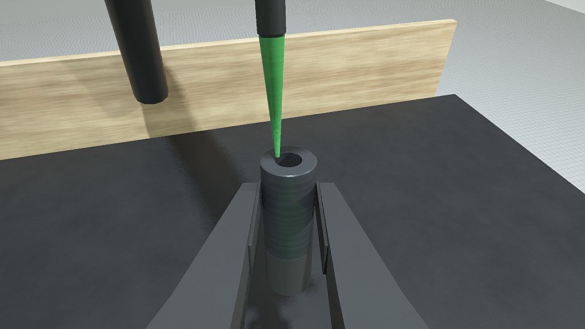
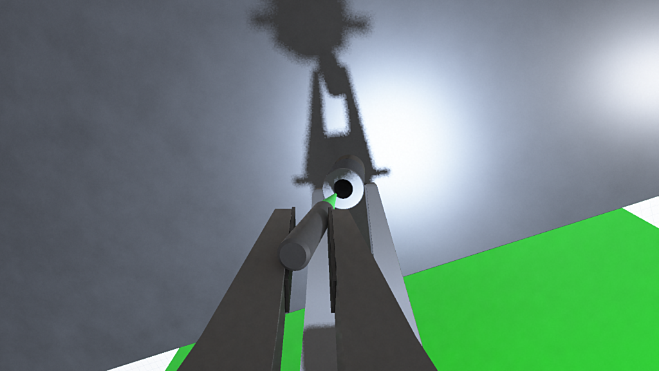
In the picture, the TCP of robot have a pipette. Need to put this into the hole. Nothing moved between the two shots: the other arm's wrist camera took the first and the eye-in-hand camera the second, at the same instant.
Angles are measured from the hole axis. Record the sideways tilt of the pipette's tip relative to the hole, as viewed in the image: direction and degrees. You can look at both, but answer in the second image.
Right, 2°

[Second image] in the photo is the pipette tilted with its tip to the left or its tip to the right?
right

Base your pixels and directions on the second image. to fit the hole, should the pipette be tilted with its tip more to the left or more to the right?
left

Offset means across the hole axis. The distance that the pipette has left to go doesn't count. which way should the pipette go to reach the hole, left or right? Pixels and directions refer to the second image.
right

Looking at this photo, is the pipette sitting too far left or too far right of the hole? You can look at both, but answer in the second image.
It's sitting too far left.

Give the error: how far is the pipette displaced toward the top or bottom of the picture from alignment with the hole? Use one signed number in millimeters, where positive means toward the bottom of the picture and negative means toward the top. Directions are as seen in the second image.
+2.7 mm

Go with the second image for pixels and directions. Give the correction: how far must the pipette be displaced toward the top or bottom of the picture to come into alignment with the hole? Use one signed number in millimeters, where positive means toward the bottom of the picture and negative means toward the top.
-2.7 mm

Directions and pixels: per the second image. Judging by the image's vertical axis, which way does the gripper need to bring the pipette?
Up

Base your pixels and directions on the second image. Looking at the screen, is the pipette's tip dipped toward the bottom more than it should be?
Yes

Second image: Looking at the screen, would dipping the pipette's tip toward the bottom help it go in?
No

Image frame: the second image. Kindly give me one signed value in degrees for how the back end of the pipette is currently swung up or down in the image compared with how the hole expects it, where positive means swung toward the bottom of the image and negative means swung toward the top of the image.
-3°
